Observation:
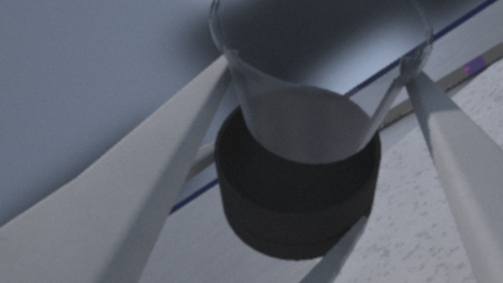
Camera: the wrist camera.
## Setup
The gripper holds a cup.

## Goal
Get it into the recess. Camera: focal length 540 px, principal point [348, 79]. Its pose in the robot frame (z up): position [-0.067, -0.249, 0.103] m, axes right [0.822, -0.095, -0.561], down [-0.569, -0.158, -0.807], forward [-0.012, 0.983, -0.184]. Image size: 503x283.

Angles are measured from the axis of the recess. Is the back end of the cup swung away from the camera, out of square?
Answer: Yes

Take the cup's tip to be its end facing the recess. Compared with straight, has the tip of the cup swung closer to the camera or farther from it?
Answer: closer

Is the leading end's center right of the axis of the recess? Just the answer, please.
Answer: Yes

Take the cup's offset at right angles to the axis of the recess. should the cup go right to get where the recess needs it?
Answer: no

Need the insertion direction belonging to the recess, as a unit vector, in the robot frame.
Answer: [-0.47, 0.58, -0.67]

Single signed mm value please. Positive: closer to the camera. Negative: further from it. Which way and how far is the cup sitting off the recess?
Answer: 5.0

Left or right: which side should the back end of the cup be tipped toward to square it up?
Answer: Left

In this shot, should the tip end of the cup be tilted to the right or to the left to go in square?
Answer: It should be tilted to the right.

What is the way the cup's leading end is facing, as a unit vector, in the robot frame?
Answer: [-0.55, 0.54, -0.64]

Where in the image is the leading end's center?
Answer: [311, 112]

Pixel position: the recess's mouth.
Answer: [299, 144]

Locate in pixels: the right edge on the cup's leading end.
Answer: [375, 116]

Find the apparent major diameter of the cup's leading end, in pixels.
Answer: 131

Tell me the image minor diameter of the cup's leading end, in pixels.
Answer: 93

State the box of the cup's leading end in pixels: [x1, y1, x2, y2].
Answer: [245, 69, 375, 163]

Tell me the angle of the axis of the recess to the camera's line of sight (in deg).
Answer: 38.6

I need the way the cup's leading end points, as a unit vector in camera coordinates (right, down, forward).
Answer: [-0.14, 0.74, 0.66]

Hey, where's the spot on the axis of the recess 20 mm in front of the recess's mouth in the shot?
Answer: [299, 95]

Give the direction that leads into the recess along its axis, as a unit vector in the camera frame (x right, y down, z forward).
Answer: [-0.06, 0.71, 0.70]

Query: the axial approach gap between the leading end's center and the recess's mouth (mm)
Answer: 19.3

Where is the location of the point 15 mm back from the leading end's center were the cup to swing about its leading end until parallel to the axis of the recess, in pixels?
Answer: [312, 69]

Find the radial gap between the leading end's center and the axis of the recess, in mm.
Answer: 5.9
